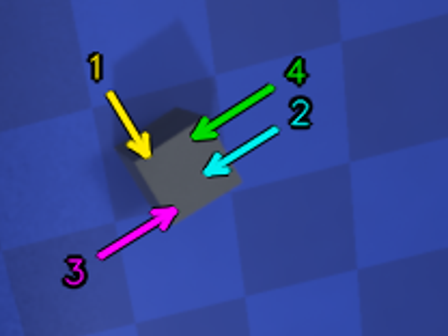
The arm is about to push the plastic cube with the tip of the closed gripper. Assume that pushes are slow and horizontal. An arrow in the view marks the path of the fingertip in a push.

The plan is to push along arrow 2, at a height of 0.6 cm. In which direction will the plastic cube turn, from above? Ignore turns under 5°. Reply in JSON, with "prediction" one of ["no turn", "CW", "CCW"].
{"prediction": "CW"}
